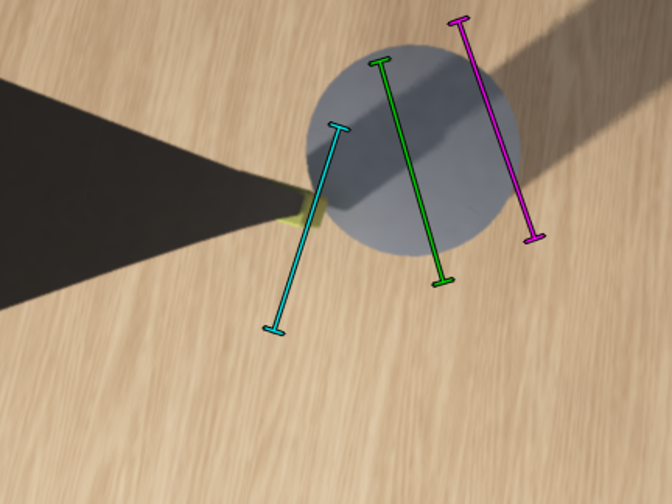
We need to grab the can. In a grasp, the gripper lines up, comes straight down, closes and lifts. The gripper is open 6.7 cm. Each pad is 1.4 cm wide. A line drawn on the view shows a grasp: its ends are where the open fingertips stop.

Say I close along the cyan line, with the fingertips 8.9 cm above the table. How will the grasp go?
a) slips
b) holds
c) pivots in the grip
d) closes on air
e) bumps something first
e
